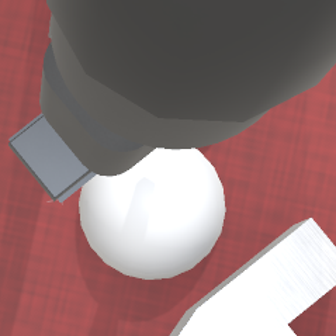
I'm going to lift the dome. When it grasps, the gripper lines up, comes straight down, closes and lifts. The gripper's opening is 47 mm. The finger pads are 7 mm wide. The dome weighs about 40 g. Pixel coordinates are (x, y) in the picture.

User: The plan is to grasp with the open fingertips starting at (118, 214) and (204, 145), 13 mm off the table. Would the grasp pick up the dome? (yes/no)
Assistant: no
